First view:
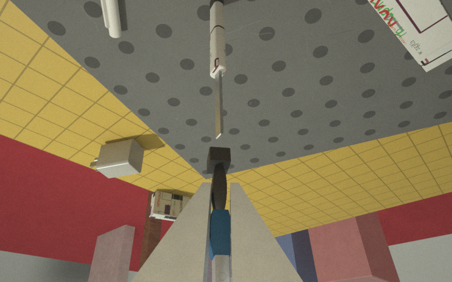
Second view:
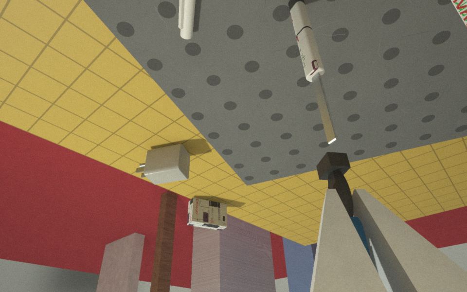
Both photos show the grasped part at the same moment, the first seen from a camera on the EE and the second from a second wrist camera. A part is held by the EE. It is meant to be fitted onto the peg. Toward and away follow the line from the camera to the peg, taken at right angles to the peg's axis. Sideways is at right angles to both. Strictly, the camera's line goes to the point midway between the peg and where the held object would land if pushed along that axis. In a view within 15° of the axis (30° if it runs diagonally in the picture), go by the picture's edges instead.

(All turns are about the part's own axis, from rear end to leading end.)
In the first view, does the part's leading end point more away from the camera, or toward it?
away

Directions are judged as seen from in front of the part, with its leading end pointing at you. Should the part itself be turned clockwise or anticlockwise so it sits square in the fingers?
clockwise

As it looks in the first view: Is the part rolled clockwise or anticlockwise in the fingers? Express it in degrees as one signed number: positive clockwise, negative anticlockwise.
9.4
